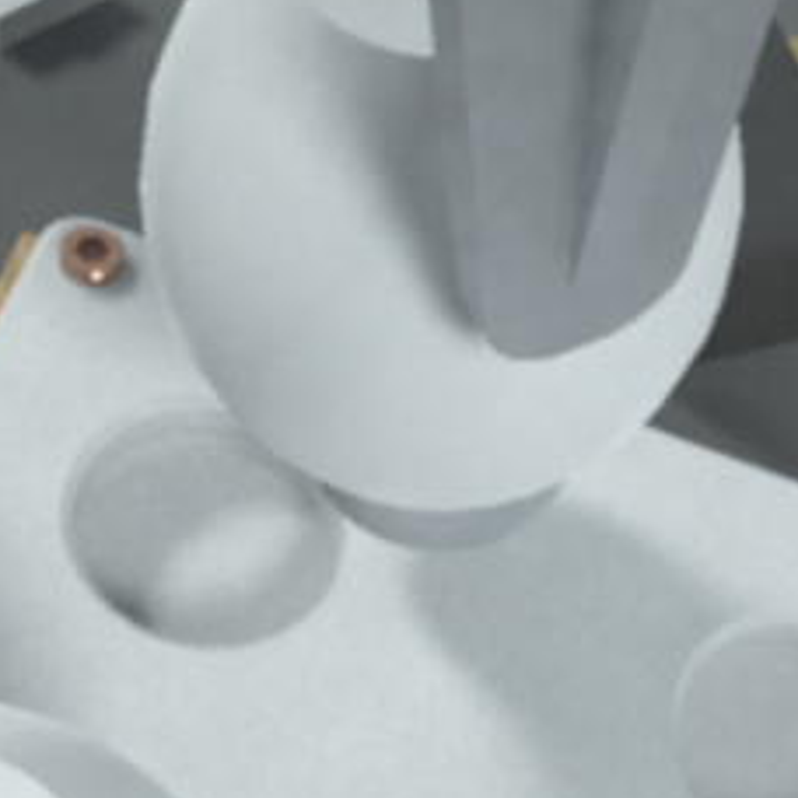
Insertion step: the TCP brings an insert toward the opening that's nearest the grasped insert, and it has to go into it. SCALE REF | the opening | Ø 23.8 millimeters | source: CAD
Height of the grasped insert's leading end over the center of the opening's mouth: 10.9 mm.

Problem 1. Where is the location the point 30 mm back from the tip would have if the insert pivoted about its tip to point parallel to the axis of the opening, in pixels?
[526, 205]
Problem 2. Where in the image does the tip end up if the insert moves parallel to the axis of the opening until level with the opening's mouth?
[417, 499]
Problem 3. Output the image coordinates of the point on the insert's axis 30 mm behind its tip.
[441, 228]
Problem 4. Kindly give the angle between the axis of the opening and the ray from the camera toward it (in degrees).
30°
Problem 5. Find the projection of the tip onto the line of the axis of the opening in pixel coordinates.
[224, 451]
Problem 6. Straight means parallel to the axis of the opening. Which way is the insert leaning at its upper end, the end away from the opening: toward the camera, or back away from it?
Toward the camera
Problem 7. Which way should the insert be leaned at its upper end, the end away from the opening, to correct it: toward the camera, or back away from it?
Back away from it
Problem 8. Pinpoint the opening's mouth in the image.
[212, 518]
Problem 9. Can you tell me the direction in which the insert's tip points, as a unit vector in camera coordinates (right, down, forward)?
[0.00, 0.39, 0.92]
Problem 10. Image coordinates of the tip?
[441, 433]
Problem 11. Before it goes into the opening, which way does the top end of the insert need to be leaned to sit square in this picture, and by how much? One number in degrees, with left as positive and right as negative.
-10°
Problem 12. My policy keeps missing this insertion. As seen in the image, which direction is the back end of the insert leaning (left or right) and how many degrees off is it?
Left, 10 degrees
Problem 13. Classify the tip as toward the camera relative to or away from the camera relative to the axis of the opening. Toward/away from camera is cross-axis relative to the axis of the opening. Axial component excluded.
Away
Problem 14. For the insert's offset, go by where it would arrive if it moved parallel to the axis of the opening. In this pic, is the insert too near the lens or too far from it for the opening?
Too far
